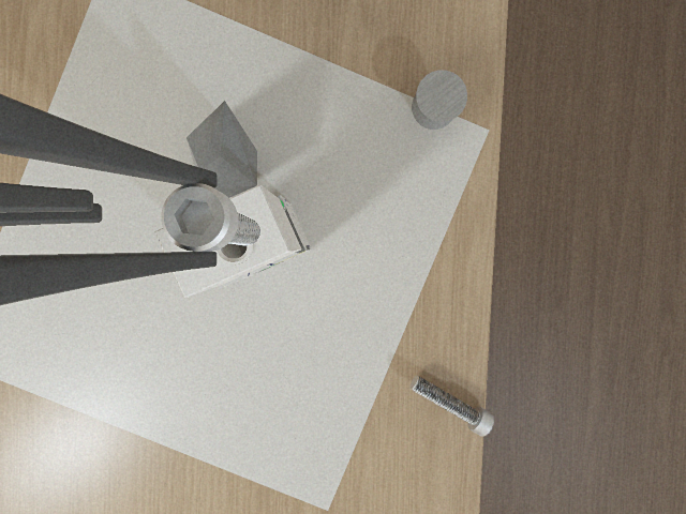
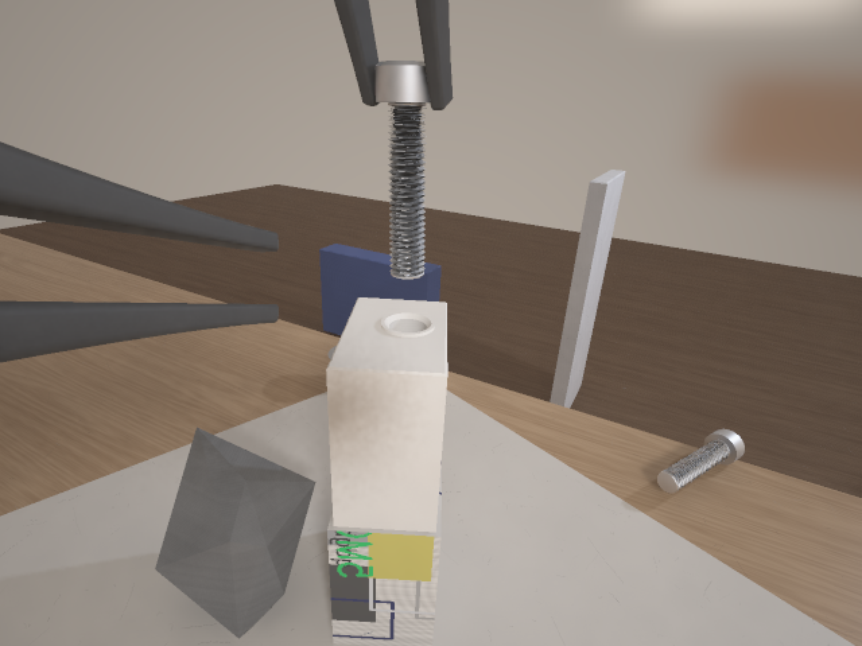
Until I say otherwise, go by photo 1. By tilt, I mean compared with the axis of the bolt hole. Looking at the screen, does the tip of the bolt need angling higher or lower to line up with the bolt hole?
Higher

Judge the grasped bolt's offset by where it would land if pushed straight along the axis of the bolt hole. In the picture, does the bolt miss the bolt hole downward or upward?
It misses upward in the picture.

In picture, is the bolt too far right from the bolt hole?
Yes

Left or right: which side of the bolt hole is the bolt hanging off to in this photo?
right

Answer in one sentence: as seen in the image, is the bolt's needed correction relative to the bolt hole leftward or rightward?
Its needed correction is leftward.
